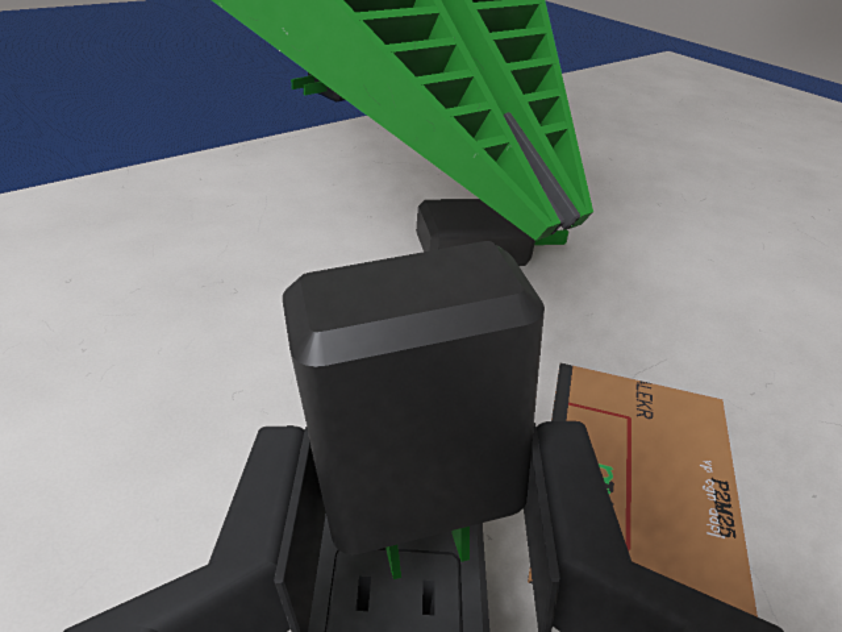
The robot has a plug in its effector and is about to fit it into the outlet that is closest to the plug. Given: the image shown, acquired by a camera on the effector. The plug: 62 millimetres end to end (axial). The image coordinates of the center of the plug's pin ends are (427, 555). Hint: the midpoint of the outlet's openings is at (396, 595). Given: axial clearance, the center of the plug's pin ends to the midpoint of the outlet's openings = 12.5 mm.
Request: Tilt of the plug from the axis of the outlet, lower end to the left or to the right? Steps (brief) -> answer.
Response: Lower end at (427, 555)
50 mm back along its center line: (413, 353)
If it were straight, that would be at (457, 345)
The difference has a component of 42.8 px to the left
At about 7.21 px/mm, that's 42.8 / 7.21 = 5.9 mm
Its tail end leans asin(5.9 / 50) = 7° that way, so its lower end points to the right
Answer: right
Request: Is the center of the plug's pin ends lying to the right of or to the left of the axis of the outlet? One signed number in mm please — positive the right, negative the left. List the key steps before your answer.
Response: Lower end at (427, 555), outlet at (396, 595)
Gap along the axis ≈ 12.5 mm
Pushed straight in, it lands at (421, 593)
Its miss has a component of 25.2 px to the right
Scale that way ≈ 5.13 px/mm
Offset = 25.2 / 5.13 = 4.9 mm
Answer: 4.9
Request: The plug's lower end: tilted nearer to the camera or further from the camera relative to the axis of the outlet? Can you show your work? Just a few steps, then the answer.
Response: If it were straight, the plug would be seen about 34° from end-on
It's seen about 32° from end-on
Its tail end leans 34 - 32 = 2° nearer to the camera, so its lower end points further from the camera
Answer: further
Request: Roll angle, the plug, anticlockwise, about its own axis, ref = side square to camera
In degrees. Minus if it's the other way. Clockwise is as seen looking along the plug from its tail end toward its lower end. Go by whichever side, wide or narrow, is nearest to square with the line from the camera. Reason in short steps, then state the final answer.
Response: Across its lower end, its midline runs from (389, 565) to (464, 546)
Square to the camera, that would run from (389, 558) to (465, 552)
So it's rolled about 11° anticlockwise
Answer: 11
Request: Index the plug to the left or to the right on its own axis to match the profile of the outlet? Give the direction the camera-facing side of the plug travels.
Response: left
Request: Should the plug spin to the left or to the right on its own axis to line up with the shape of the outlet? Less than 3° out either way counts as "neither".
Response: left
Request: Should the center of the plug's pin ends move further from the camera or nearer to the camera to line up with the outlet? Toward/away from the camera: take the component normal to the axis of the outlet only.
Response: nearer
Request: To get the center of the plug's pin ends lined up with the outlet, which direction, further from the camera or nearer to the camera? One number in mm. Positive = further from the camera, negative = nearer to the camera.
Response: -1.2
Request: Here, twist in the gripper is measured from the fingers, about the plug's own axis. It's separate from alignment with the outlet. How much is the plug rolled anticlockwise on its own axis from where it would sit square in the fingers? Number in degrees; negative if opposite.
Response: 15
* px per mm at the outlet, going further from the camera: 4.8
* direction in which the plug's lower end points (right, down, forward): [0.04, 0.78, 0.62]
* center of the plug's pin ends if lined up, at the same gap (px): (400, 557)
